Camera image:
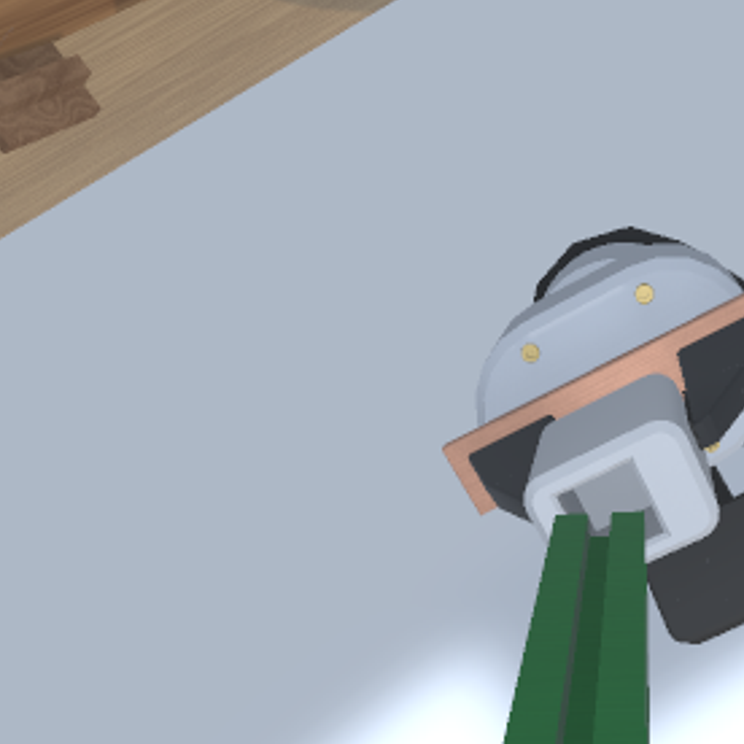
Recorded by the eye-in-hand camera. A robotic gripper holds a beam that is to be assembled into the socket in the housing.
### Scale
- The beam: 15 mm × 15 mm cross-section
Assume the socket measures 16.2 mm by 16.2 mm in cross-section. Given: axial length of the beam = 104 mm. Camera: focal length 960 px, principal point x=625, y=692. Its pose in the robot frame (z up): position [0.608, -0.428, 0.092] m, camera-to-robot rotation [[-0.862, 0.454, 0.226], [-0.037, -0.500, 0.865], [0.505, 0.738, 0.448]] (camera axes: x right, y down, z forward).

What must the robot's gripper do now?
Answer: Roll the beam 23.3° anticlockwise, as seen from its back end. Shift the beam 0.0011 m to the right and 0.0036 m further from the camera. Then slide it straight in.
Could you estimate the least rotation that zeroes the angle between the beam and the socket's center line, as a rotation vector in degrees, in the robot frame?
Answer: [-1, 0, 0]
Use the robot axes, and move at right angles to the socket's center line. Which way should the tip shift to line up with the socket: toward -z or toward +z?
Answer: +z
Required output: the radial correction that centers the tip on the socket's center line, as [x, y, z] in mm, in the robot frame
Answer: [1.1, 0.0, 3.6]
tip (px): x=602, y=554
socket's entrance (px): x=610, y=516
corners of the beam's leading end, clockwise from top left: x=555, y=514, x=644, y=511, x=647, y=593, x=562, y=596
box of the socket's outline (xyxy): [555, 462, 664, 566]
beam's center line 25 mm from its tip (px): x=596, y=617
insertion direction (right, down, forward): [0.00, -0.51, 0.86]
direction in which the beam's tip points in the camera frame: [0.01, -0.50, 0.87]
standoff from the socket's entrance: 0.0287 m
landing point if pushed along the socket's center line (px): x=606, y=498
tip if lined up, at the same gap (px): x=607, y=574
